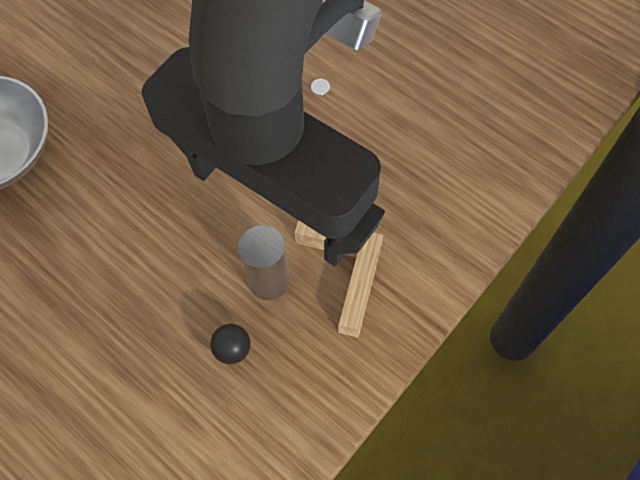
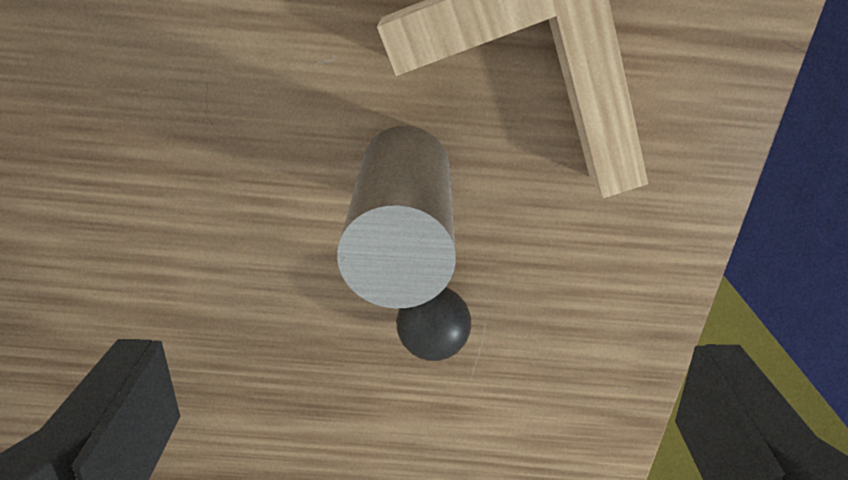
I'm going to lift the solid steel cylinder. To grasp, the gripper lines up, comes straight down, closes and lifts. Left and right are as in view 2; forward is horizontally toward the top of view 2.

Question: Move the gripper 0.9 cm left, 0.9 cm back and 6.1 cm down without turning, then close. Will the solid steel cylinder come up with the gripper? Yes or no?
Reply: No

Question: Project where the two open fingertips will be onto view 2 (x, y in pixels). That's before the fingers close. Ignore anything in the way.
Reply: (223, 268) and (577, 271)

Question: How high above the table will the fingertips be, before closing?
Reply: 8.4 cm

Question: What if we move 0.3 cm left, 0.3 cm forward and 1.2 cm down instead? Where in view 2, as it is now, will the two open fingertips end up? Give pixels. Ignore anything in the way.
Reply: (177, 333) and (654, 337)

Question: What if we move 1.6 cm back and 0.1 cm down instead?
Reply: (187, 431) and (667, 436)

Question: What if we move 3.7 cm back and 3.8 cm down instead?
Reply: (244, 387) and (611, 391)
